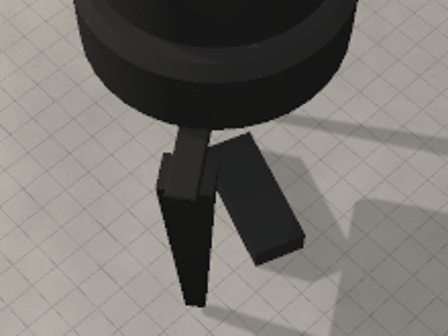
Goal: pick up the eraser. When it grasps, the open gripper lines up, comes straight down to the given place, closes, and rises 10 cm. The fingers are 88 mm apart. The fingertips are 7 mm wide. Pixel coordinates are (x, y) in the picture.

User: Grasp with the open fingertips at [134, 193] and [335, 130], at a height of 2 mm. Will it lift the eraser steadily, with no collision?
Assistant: Yes.
